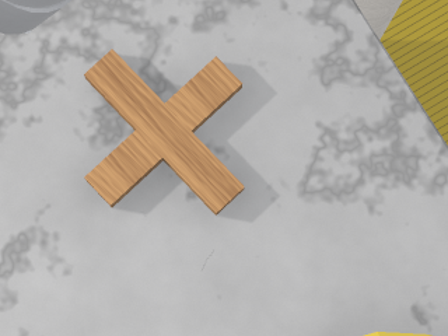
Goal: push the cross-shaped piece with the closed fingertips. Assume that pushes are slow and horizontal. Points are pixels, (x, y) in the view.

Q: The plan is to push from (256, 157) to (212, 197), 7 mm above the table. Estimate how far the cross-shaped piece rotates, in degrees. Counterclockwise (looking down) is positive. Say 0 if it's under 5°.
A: -17
